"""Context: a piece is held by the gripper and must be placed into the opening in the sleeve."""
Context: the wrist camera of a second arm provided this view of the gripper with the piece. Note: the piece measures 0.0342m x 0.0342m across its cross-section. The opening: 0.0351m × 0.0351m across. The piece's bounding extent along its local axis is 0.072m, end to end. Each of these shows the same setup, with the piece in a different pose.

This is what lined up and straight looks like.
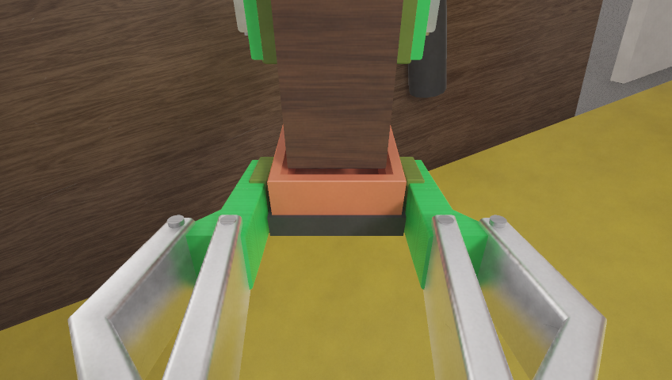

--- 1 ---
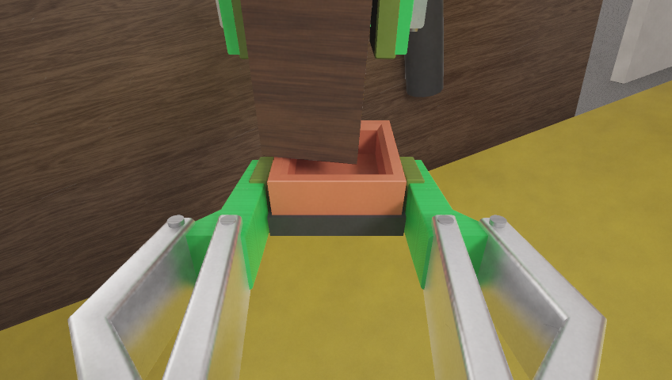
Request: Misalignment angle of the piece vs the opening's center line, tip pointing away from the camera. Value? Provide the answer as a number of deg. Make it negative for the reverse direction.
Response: 6
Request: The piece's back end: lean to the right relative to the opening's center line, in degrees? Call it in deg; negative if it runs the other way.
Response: 2
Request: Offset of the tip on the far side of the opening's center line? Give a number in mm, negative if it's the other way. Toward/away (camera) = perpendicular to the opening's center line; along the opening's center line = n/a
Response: 5
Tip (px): (316, 135)
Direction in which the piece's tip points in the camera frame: [-0.03, 0.73, 0.68]

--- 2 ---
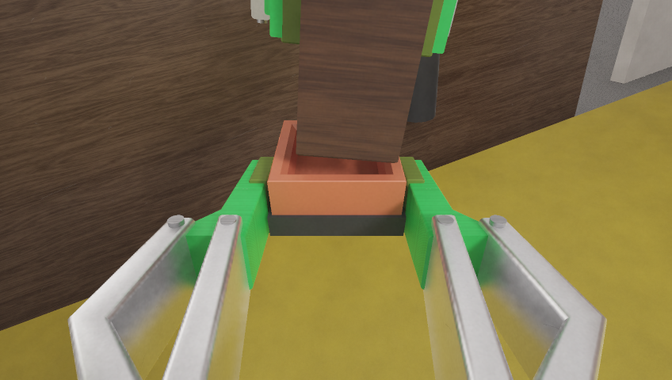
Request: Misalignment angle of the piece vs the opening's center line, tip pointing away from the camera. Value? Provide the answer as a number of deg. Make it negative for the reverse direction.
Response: -4
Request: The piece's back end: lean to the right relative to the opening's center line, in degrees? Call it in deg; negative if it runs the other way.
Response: 5
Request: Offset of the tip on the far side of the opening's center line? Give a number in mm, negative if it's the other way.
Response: -2
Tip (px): (345, 138)
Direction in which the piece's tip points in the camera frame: [-0.09, 0.83, 0.55]

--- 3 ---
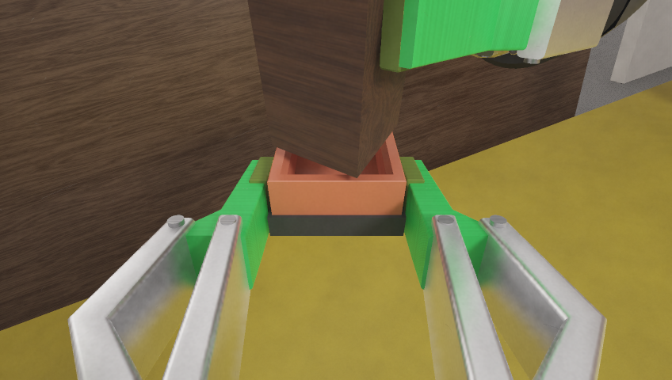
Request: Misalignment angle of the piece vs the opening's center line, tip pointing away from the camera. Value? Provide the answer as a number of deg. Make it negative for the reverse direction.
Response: 9
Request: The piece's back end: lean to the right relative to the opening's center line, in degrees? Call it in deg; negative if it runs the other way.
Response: 0
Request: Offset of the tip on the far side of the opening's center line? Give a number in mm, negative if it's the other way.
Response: -3
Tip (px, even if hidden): (337, 136)
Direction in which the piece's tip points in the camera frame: [0.00, 0.69, 0.72]

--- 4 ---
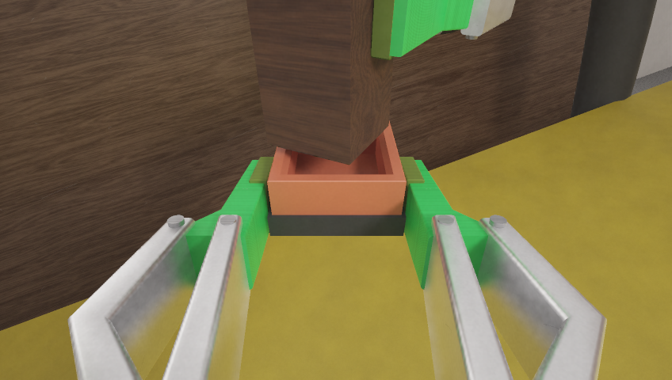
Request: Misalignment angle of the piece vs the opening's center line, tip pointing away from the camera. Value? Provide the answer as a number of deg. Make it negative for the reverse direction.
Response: -2
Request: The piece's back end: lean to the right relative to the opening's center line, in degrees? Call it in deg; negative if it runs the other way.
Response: -1
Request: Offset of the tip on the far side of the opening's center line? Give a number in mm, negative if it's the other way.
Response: 1
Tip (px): (330, 136)
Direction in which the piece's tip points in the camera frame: [0.02, 0.82, 0.57]

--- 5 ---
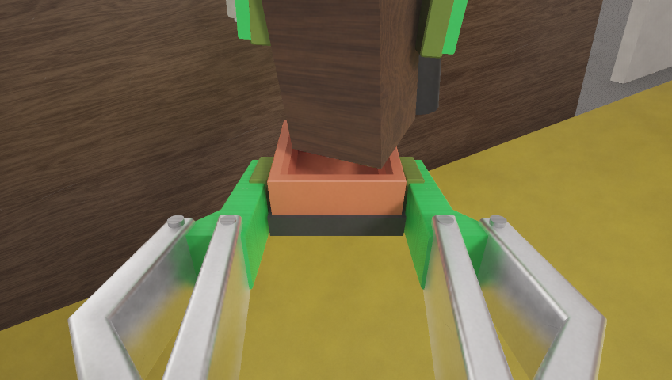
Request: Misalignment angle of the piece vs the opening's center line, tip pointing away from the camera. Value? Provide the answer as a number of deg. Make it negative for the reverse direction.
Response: 3
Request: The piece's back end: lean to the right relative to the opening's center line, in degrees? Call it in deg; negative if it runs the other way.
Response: -5
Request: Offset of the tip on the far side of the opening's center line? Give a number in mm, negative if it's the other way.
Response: -2
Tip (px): (355, 135)
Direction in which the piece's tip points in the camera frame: [0.09, 0.76, 0.64]

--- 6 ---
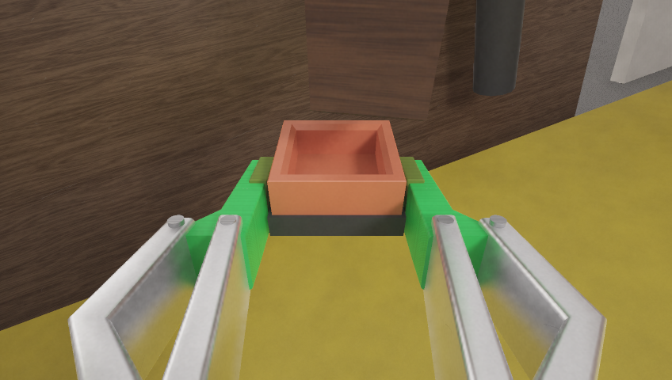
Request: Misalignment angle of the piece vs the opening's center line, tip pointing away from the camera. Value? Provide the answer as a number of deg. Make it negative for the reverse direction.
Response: 3
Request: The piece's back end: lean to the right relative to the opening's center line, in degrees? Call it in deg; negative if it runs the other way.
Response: 0
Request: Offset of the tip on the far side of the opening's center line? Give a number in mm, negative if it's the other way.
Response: -6
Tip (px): (372, 93)
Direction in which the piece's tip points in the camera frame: [0.00, 0.76, 0.64]
